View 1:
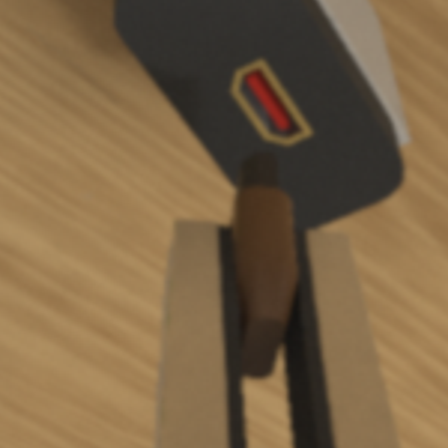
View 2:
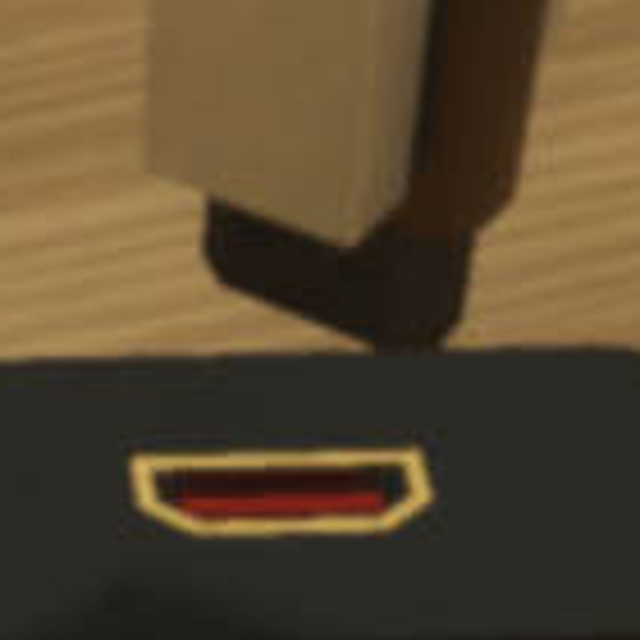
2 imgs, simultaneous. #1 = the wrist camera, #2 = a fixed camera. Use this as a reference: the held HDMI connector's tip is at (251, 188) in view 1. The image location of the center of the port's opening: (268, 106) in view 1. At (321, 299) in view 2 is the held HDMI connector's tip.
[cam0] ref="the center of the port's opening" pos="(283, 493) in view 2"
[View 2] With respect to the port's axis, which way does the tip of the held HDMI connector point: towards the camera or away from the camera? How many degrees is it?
1.5° away

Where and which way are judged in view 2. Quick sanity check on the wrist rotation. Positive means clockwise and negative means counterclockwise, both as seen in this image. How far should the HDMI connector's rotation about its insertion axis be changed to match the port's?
-37.3°

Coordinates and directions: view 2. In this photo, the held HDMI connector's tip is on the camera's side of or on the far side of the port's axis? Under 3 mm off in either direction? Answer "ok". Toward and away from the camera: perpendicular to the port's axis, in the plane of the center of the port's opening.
camera's side

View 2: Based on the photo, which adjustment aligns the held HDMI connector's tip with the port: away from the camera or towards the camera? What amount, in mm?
3.8 mm away

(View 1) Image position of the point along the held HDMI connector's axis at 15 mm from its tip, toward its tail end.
(256, 267)

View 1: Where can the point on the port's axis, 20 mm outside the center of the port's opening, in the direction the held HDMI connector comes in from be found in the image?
(279, 196)

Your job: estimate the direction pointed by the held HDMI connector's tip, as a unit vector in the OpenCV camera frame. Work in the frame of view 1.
[0.02, -0.61, 0.79]

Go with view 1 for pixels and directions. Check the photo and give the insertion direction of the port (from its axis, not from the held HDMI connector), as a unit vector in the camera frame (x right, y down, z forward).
[0.00, -0.60, 0.80]

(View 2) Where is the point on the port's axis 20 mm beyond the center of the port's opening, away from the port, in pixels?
(319, 197)

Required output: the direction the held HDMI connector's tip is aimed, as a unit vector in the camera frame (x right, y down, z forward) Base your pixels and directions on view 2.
[0.01, 0.72, 0.69]

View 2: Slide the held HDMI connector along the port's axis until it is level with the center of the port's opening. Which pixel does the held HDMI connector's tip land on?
(291, 538)

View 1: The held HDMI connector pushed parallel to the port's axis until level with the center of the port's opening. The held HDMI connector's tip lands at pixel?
(245, 116)

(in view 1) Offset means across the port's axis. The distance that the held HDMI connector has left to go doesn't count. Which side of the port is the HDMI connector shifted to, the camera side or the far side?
The far side, 1.5 mm.
